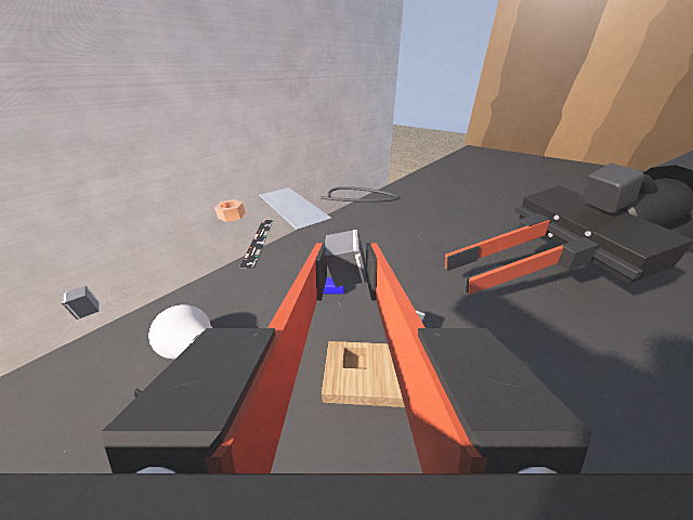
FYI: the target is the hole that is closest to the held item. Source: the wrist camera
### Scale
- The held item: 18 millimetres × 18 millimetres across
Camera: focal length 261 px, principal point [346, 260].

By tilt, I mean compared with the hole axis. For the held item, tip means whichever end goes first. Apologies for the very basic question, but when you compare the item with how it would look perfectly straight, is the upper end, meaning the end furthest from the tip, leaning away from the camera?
No

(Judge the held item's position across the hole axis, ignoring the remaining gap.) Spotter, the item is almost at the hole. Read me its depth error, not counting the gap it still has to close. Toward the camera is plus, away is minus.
+5.5 mm

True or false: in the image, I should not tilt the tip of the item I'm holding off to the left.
False

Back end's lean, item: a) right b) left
b

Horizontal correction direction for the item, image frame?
right
